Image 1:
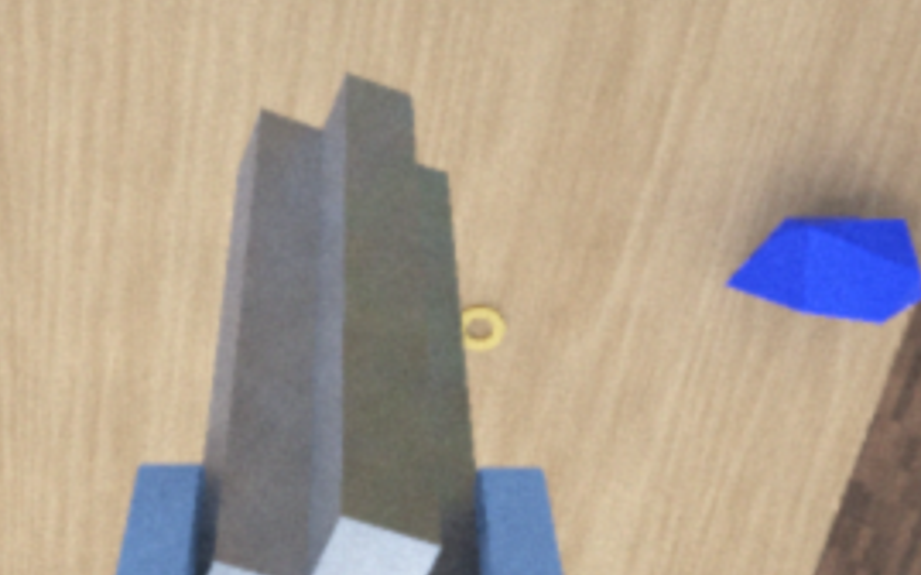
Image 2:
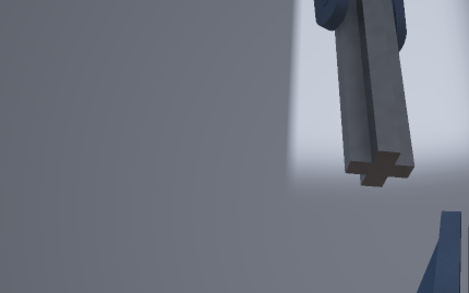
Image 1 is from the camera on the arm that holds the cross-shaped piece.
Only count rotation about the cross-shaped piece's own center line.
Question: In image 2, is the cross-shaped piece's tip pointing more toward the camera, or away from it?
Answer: toward
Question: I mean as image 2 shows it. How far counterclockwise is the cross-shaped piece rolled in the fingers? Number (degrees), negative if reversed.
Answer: 20.3
